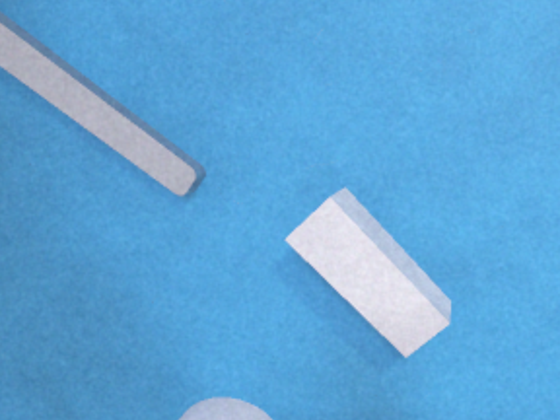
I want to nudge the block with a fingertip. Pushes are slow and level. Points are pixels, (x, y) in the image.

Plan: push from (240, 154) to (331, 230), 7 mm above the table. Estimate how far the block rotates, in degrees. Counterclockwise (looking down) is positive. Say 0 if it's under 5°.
0
